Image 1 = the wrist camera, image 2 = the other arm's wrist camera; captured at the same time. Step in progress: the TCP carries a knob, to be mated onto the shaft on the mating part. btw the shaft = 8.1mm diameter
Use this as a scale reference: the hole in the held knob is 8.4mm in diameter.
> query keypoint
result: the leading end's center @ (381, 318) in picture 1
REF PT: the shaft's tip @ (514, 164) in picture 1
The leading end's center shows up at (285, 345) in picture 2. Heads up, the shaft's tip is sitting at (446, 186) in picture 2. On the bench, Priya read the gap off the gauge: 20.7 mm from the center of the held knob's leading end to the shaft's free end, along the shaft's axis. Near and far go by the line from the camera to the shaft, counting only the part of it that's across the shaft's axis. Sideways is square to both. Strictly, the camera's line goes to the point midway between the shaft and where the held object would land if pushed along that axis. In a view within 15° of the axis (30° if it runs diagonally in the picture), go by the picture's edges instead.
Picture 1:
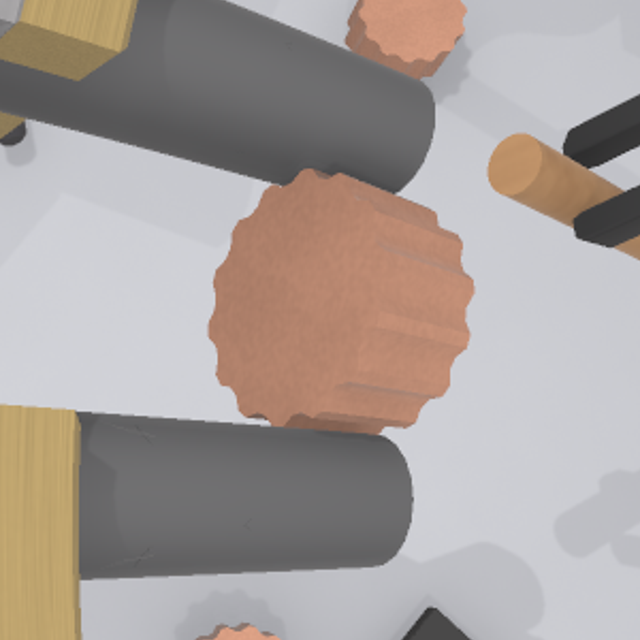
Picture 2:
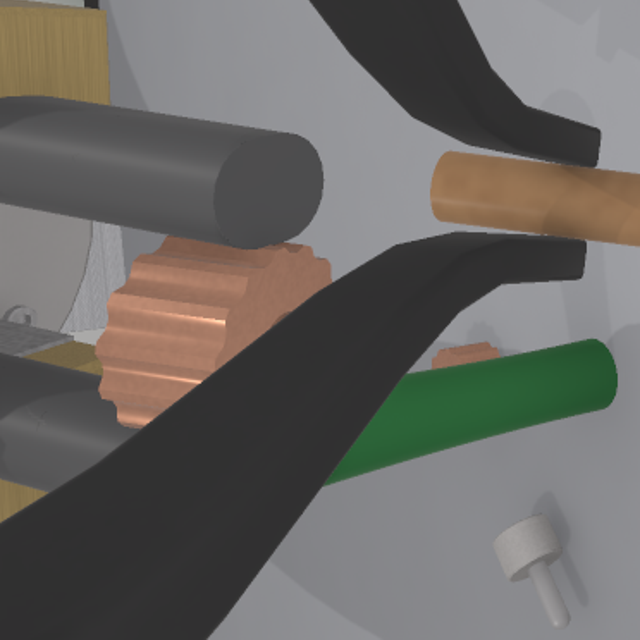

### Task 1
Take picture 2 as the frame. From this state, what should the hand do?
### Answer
Shift the knob 20.9 mm up in the image and 9.1 mm towards the camera. Then push it straight on.
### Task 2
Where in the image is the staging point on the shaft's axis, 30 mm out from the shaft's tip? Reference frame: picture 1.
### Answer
(358, 83)
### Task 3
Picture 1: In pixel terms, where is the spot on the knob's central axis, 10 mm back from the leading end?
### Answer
(317, 302)
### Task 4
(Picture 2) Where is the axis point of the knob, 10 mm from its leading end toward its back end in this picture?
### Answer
(208, 334)
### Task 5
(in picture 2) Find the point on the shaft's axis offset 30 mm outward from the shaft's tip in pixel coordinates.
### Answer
(199, 155)
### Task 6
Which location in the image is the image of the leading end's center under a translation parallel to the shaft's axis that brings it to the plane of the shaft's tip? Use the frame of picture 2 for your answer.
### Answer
(447, 368)
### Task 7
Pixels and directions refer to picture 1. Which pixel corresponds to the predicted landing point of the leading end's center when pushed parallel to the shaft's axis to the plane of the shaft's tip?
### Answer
(491, 345)
